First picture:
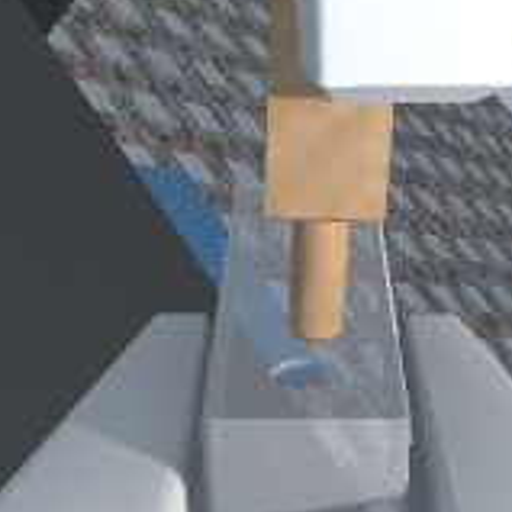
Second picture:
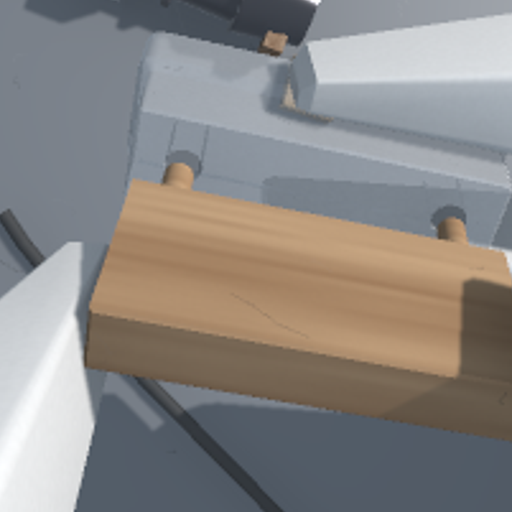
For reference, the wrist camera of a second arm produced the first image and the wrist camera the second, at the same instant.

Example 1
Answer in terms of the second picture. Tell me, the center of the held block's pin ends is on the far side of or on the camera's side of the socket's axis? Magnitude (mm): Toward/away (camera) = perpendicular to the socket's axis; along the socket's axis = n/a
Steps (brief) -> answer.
The second picture: leading end at (317, 201), socket at (318, 193)
The first picture: leading end at (310, 245), socket at (305, 275)
Let g be the gap along the axis, d the offset away from the second picture's camera, and s the offset to the right in the second picture
s ≈ -0.2 mm
In the second picture it looks 1.1 mm out along the axis: 0.53 g + 0.85 d = 1.1
In the first picture it looks 2.7 mm out along the axis: 0.92 g - 0.09 d - 0.37 s = 2.7
Solving: g = 2.8 mm, d = -0.5 mm
So: 0.5 mm to the camera's side

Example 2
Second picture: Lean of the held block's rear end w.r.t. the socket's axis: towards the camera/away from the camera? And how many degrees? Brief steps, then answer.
If it were straight, the held block would be seen about 32° from end-on
It's seen about 30° from end-on
Its rear end leans 32 - 30 = 2° towards the camera, so its leading end points away from the camera
So: 2 degrees towards

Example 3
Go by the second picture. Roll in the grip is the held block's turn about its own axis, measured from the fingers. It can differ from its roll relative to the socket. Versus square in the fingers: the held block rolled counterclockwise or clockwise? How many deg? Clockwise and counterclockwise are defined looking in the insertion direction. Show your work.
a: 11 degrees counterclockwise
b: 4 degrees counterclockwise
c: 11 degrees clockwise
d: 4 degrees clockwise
Across its leading end, its midline runs from (165, 171) to (463, 230)
Square in the fingers, that would run from (164, 197) to (469, 205)
So it's rolled about 11° clockwise
So: c

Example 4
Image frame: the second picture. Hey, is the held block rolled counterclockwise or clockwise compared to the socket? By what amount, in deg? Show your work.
Across its leading end, its midline runs from (165, 171) to (463, 230)
Matched to the socket, that would run from (165, 168) to (462, 232)
So it's rolled about 1° counterclockwise
So: 1 degree counterclockwise

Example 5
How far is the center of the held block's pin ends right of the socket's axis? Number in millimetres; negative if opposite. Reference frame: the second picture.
-0.2

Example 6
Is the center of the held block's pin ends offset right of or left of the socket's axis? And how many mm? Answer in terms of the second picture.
0.2 mm left

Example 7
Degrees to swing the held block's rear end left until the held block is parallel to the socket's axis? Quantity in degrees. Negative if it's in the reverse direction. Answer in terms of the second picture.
-1
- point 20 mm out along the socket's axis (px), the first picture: (305, 52)
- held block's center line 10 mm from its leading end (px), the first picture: (315, 135)
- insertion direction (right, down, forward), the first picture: [0.00, 0.89, 0.46]
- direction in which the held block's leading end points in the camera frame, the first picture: [-0.04, 0.89, 0.44]
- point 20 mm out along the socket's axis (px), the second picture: (318, 276)
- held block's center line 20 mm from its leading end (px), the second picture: (315, 280)
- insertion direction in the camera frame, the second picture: [-0.01, -0.60, 0.80]
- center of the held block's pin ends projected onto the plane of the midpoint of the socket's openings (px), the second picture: (317, 191)
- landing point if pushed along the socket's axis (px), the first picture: (310, 274)
